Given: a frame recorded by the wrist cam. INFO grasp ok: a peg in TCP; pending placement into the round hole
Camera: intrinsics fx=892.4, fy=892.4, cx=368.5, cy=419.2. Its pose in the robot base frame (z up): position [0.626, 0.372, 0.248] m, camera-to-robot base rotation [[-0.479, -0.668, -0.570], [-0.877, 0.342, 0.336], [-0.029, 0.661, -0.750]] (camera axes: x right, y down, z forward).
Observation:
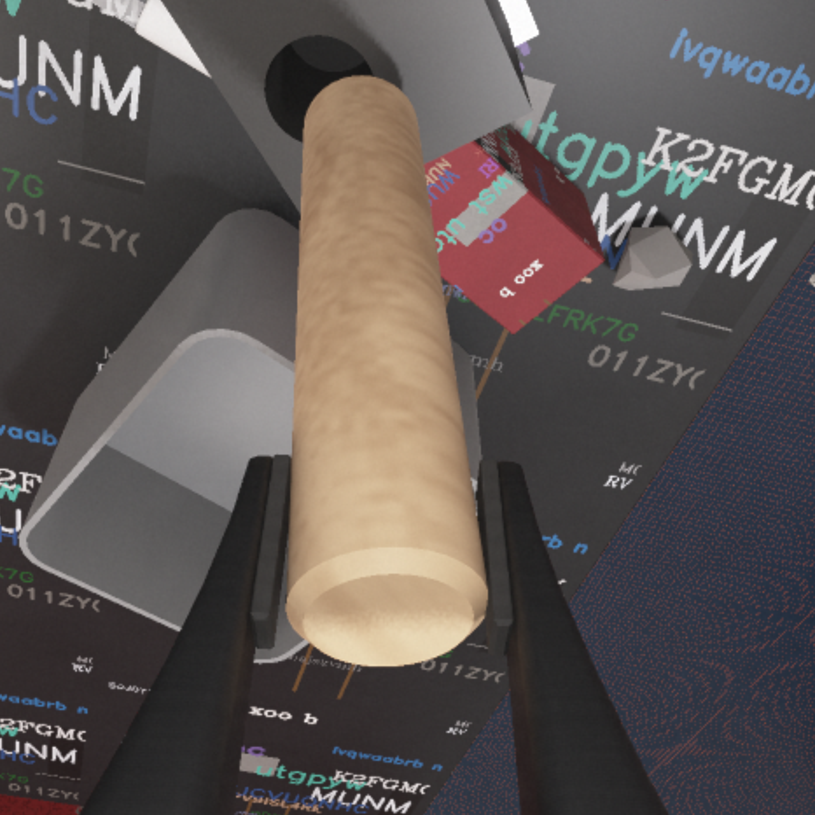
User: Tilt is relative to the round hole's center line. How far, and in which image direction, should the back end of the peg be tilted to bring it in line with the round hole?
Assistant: 4° to the left

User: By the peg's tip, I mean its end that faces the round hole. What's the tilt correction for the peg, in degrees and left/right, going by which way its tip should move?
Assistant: 4° right

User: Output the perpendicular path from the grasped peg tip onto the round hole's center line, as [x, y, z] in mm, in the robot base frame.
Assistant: [5.5, 5.1, 0.0]

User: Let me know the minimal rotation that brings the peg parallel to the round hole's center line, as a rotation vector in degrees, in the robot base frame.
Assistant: [-1, 5, 0]

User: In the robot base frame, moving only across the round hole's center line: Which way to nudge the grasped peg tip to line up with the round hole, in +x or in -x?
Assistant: +x

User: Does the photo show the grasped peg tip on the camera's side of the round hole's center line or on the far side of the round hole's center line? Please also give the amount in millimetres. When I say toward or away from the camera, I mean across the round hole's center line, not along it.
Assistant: 1 mm to the far side

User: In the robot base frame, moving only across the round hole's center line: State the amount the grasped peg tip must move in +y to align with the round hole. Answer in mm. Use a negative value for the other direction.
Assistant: 5

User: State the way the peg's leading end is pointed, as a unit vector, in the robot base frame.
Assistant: [0.09, 0.02, -1.00]

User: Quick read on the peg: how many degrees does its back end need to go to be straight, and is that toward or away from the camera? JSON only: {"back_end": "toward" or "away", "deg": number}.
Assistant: {"back_end": "toward", "deg": 3}

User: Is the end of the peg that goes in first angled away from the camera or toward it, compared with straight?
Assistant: toward
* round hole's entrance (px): (320,93)
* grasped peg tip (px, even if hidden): (360,126)
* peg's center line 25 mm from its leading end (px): (365,209)
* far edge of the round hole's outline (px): (314,145)
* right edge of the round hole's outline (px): (375,102)
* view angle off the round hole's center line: 22°
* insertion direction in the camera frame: [0.03, -0.66, 0.75]
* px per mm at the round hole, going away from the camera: 5.8
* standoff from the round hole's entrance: 8 mm
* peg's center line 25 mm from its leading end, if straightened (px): (354,198)
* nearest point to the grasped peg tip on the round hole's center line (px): (316,112)
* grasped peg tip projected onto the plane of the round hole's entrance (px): (362,107)
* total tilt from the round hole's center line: 5°
